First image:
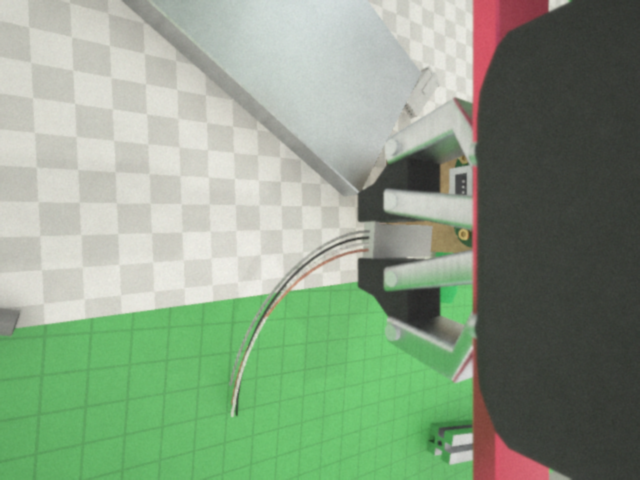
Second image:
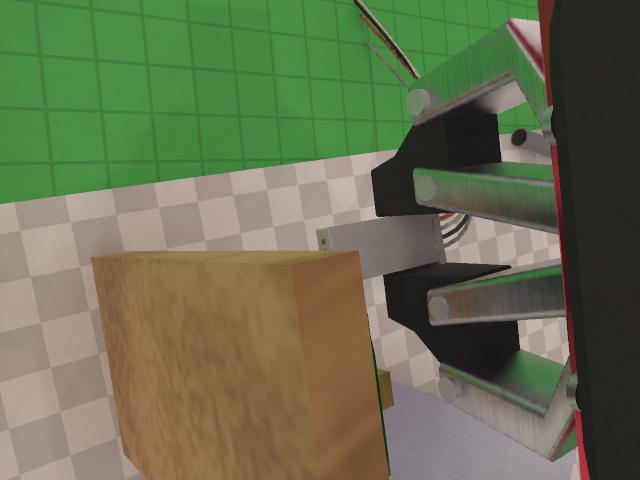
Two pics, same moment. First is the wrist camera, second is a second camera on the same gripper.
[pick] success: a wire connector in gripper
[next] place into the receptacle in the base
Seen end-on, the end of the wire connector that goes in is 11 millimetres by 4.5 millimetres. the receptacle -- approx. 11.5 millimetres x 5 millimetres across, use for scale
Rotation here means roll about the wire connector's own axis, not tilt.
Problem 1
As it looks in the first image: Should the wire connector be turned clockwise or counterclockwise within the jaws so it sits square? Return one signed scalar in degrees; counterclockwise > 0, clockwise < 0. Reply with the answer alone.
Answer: 5
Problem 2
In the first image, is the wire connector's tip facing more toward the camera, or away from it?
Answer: away
